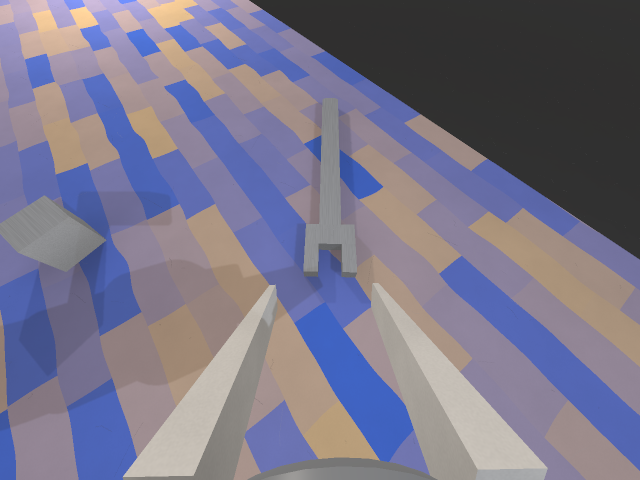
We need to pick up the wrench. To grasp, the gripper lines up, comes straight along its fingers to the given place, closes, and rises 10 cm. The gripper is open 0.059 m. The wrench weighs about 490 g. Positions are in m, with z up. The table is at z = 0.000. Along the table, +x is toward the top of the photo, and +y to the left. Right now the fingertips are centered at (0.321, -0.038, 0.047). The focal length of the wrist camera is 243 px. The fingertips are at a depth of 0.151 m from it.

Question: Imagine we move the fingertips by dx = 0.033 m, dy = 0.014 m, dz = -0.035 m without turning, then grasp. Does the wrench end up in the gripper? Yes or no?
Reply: No

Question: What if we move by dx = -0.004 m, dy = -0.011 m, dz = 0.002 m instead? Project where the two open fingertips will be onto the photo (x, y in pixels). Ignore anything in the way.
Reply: (294, 302) and (391, 300)
